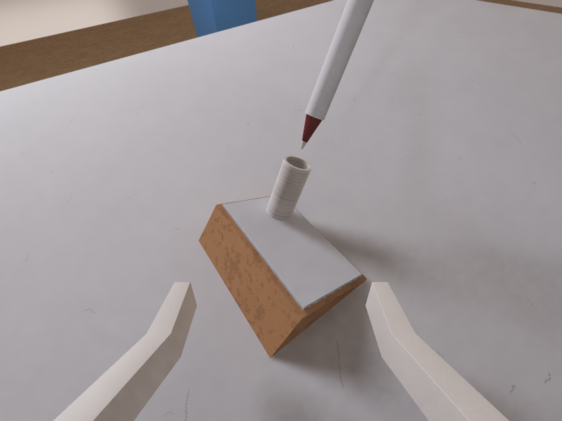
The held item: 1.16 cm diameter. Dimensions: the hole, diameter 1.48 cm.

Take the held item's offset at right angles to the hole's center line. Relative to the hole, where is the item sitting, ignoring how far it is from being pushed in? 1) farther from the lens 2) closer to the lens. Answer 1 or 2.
1

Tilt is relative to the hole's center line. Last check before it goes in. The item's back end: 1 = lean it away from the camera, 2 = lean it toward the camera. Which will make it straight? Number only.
2

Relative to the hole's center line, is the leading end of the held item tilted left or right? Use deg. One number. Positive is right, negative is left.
-1

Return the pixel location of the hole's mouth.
(298, 162)

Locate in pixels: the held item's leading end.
(301, 149)

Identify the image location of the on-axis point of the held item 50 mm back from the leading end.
(337, 59)

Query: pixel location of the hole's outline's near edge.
(296, 167)

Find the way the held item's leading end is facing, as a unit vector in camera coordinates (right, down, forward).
[-0.33, 0.83, 0.45]

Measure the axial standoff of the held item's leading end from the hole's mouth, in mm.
7 mm

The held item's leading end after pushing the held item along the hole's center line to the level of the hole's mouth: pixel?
(297, 158)
